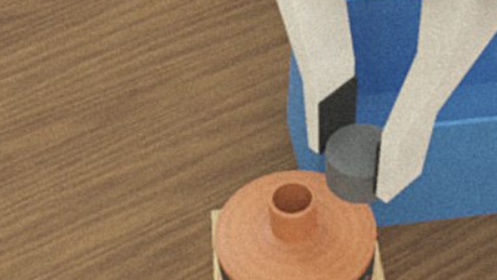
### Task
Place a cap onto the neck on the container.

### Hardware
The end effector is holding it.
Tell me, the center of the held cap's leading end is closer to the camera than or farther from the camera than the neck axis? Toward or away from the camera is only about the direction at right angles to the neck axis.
closer

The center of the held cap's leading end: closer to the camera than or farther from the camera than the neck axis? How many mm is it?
0.9 mm closer

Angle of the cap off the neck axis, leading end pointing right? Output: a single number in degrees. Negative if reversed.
-0.4

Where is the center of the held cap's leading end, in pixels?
[359, 177]

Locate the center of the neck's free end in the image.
[292, 198]

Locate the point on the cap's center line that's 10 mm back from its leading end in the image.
[360, 159]

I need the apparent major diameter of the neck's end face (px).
49

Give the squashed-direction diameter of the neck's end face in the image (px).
37

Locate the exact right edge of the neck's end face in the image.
[316, 197]

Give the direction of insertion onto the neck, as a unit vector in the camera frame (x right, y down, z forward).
[0.10, 0.58, 0.81]

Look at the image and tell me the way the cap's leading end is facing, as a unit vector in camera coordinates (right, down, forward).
[0.10, 0.55, 0.83]

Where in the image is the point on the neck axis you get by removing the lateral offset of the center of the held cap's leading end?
[290, 177]

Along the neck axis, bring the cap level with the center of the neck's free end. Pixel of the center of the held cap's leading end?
[358, 198]

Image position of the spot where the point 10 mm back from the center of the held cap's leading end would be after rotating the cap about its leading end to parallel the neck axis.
[360, 158]
